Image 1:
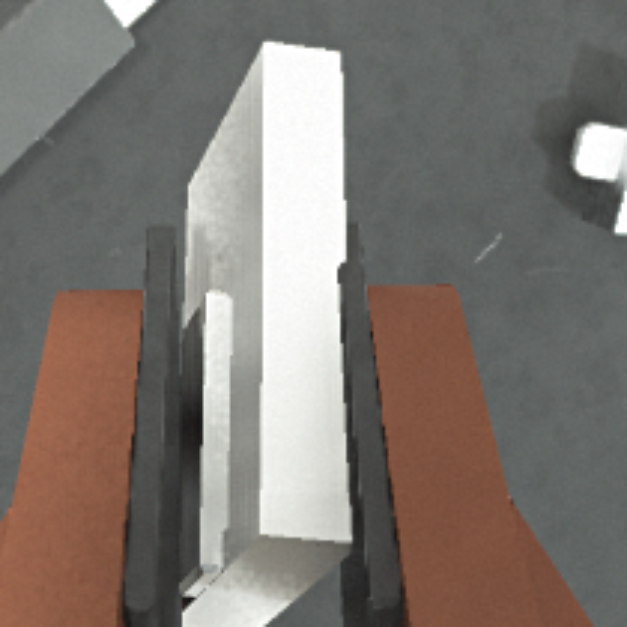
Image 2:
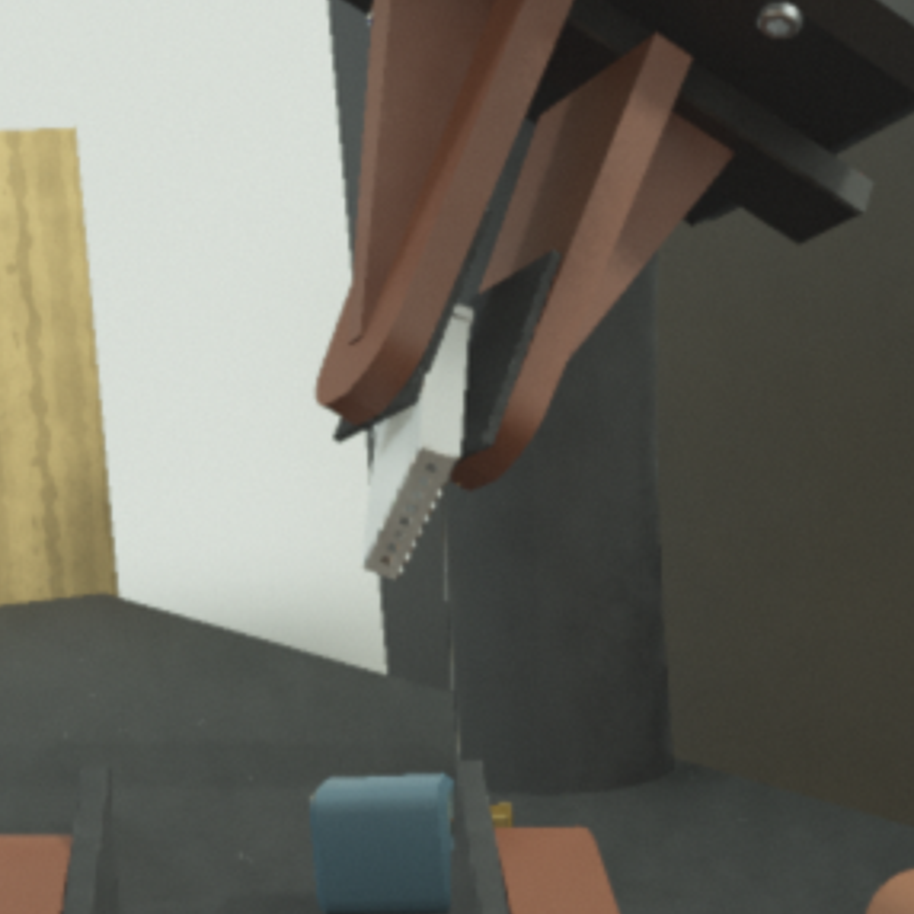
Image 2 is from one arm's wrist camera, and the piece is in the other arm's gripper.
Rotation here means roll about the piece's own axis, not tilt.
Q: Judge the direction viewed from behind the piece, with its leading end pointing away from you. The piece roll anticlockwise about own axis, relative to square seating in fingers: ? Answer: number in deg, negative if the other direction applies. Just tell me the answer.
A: -15
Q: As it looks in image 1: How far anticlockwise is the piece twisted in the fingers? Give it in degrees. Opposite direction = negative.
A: -15
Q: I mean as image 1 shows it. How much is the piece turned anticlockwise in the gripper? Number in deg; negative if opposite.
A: -15
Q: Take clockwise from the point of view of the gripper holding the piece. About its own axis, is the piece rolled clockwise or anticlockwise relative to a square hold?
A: Clockwise
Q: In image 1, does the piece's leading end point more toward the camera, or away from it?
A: Away
